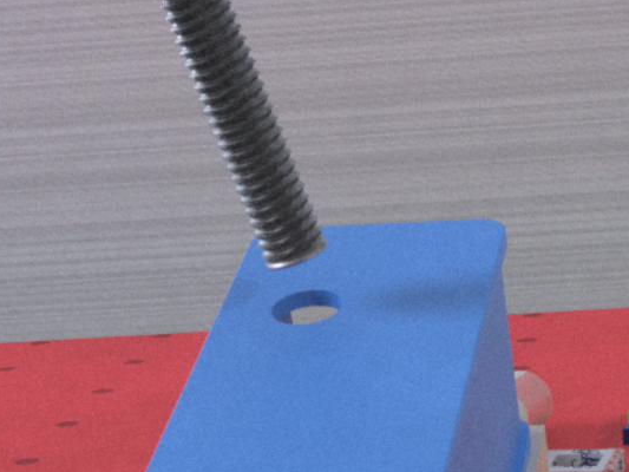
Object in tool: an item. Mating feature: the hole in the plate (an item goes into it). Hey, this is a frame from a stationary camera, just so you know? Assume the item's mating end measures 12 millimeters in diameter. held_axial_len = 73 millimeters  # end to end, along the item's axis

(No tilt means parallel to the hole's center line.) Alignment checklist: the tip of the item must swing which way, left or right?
left

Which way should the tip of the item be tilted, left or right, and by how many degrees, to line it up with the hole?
Left, 12 degrees

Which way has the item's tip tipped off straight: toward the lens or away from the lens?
Toward the lens, by 11°.

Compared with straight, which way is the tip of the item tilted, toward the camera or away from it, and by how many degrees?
Toward the camera, 11°
